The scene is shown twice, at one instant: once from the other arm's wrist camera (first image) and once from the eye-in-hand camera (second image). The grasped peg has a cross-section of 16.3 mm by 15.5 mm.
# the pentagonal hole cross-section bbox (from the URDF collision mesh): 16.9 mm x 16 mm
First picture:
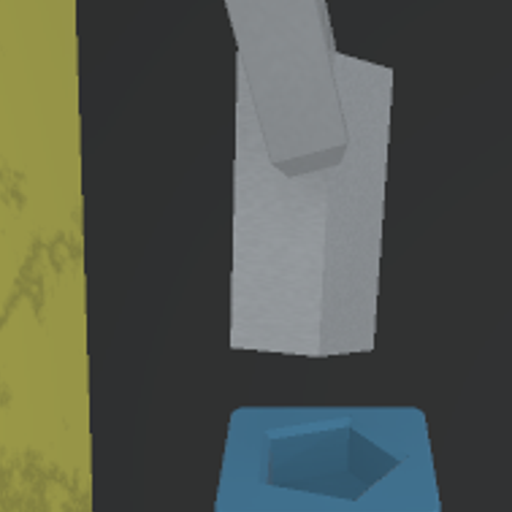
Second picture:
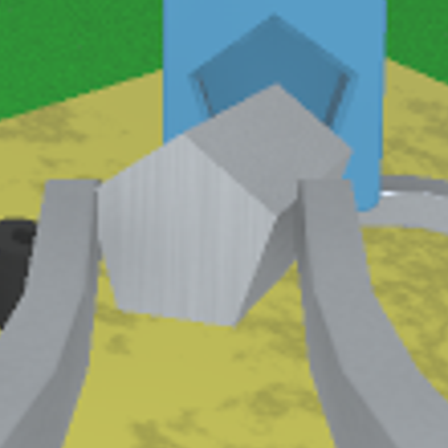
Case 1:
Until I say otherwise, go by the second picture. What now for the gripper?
Tilt the grasped peg's back end 18° right and 3° toward the bottom of the picture, pivoting on its tip. Shift the grasped peg 1 mm right and 3 mm toward the top of the picture. Then guide it straight in.
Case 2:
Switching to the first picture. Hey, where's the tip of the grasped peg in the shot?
[297, 345]
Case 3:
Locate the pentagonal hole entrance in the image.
[327, 455]
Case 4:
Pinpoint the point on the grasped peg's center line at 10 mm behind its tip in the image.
[301, 253]
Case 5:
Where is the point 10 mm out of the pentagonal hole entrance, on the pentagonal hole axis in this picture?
[327, 382]
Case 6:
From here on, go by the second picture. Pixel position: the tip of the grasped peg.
[272, 166]
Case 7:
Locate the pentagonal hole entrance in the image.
[273, 102]
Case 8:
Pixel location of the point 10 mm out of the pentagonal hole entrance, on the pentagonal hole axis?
[278, 124]
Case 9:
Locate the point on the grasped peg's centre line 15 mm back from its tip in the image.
[228, 199]
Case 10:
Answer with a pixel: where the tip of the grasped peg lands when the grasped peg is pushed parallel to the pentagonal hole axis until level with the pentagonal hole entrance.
[265, 132]
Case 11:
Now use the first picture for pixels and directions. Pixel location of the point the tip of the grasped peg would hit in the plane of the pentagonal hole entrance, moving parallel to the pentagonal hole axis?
[299, 451]
